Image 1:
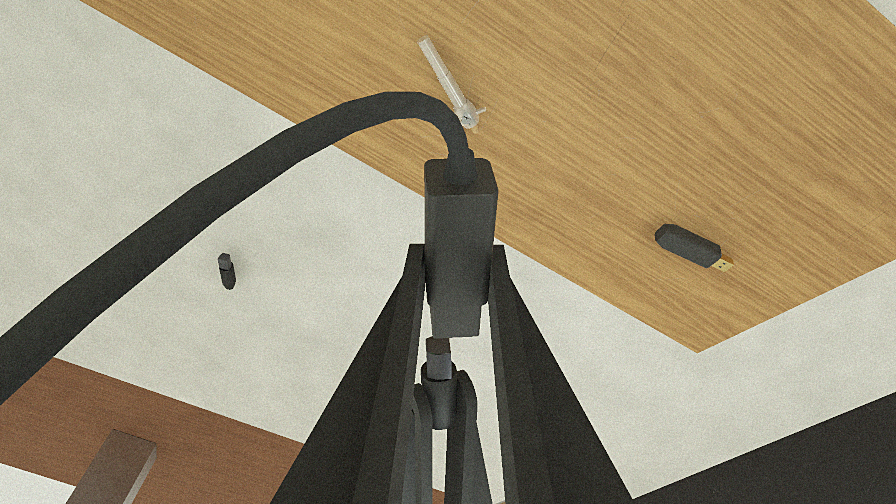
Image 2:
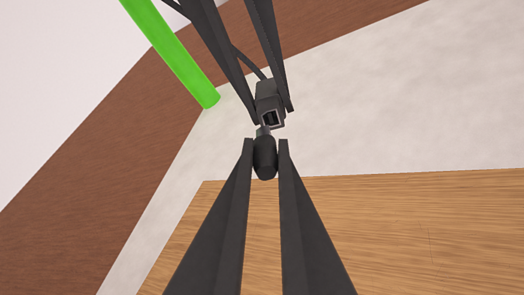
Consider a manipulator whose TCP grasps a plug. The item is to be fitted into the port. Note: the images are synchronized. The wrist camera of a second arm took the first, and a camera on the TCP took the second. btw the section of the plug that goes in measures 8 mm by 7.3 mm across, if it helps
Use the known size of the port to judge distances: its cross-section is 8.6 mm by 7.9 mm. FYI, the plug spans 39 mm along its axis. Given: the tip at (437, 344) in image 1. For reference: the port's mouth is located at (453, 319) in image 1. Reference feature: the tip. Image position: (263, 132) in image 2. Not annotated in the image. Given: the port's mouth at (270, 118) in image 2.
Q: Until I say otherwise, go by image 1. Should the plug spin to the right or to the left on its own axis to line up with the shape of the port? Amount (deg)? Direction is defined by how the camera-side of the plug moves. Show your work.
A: Across its tip, its midline runs from (425, 345) to (449, 343)
Matched to the port, that would run from (425, 345) to (449, 343)
So it's rolled about 0°
So: 0°
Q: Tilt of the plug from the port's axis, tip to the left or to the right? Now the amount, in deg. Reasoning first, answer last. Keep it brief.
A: Tip at (437, 344)
30 mm back along its center line: (439, 404)
If it were straight, that would be at (436, 404)
The difference has a component of 3.1 px to the right
At about 2.99 px/mm, that's 3.1 / 2.99 = 1.0 mm
Its rear end leans asin(1.0 / 30) = 2° that way, so its tip points to the left
So: Left, 2°
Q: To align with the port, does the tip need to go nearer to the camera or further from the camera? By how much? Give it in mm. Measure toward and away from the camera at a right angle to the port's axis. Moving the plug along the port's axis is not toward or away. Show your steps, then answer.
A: Image 1: tip at (437, 344), port at (453, 319)
Image 2: tip at (263, 132), port at (270, 118)
Let g be the gap along the axis, d the offset away from image 1's camera, and s the offset to the right in image 1
s ≈ -4.4 mm
In image 1 it looks 7.6 mm out along the axis: 0.7 g - 0.71 d - 0.01 s = 7.6
In image 2 it looks 7.2 mm out along the axis: 0.41 g + 0.86 d - 0.32 s = 7.2
Solving: g = 11.9 mm, d = 1.1 mm
So: Nearer, 1.1 mm
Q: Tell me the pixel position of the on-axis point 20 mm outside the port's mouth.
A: (451, 365)
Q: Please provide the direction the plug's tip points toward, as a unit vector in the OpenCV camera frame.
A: [-0.01, -0.78, -0.63]
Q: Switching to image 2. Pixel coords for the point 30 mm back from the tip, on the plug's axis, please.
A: (265, 162)
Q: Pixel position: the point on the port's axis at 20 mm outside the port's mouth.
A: (271, 135)
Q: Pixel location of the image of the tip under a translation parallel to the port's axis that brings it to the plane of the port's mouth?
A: (264, 123)
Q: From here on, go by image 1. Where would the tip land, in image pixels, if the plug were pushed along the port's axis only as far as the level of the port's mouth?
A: (438, 316)
